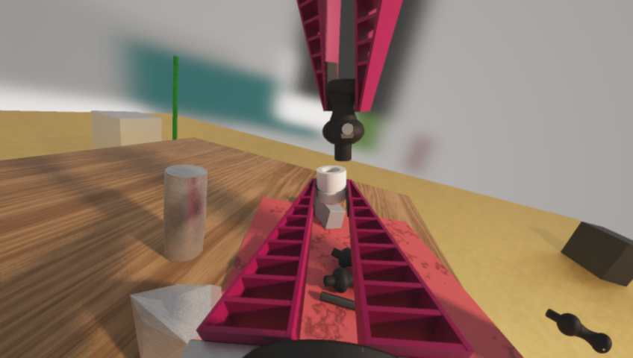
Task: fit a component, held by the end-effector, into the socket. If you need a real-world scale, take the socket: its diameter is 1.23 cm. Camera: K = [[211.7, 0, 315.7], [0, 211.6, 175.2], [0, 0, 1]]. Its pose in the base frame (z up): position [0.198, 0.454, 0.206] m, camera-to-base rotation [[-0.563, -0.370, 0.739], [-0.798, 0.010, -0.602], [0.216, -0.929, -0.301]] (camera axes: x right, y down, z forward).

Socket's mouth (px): (331, 169)
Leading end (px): (342, 159)
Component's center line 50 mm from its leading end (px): (343, 83)
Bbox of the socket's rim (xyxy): [322, 167, 339, 172]
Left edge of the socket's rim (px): (322, 169)
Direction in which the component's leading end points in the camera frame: [0.03, 0.95, 0.32]
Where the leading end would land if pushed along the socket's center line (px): (342, 168)
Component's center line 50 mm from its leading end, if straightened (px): (343, 83)
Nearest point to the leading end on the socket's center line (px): (331, 160)
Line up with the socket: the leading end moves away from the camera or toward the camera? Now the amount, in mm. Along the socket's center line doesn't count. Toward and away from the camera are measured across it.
Hard to tell from this view: somewhere between 6.0 mm toward and 5.0 mm away. A closer look or another angle would help.
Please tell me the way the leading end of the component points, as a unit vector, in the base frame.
[-0.13, -0.21, -0.97]
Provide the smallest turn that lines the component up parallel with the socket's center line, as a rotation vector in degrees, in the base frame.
[0, 0, 0]
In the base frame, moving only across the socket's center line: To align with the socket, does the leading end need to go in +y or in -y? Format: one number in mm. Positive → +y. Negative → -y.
7.2
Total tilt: 0 degrees
